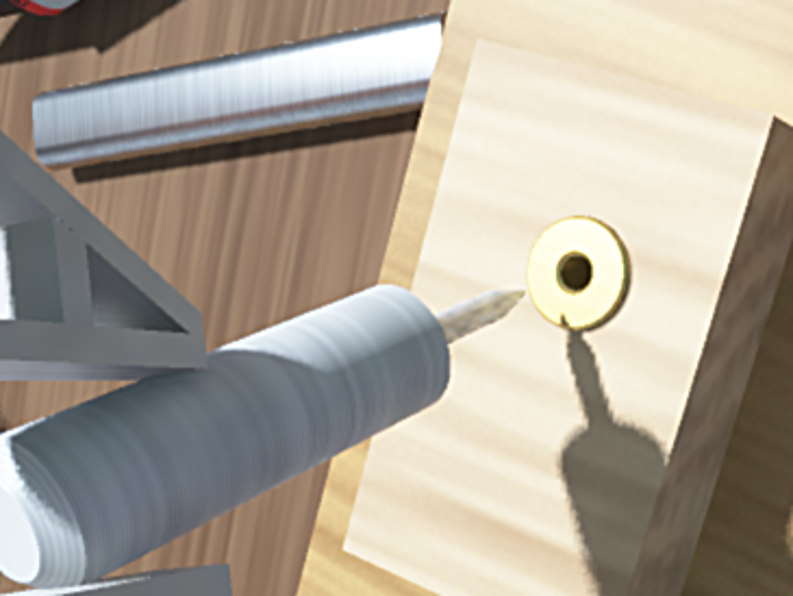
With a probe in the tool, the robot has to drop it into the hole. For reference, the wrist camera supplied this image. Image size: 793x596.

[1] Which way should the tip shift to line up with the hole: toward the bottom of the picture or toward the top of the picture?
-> up

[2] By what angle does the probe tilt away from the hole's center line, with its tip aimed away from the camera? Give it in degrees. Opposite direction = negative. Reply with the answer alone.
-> -7

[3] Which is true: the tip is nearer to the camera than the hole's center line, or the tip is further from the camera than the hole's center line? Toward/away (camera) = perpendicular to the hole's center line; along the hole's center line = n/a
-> further

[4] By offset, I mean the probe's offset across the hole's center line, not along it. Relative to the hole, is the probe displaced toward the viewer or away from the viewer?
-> Away from the viewer

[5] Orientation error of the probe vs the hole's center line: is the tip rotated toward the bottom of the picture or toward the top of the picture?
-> up

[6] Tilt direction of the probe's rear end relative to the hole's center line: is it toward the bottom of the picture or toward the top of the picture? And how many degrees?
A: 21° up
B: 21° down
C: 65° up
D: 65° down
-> B

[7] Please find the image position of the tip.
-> [524, 291]

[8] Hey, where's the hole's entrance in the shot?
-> [574, 272]

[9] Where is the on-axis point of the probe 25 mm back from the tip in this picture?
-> [348, 372]

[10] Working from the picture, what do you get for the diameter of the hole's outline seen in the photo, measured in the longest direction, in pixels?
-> 36 px

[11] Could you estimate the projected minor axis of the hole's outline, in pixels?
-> 32 px

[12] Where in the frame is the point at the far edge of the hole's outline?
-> [558, 270]

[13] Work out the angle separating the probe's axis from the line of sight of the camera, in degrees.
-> 42°

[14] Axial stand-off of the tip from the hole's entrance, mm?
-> 4 mm

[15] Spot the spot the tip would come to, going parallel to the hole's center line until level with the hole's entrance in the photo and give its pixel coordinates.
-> [544, 294]
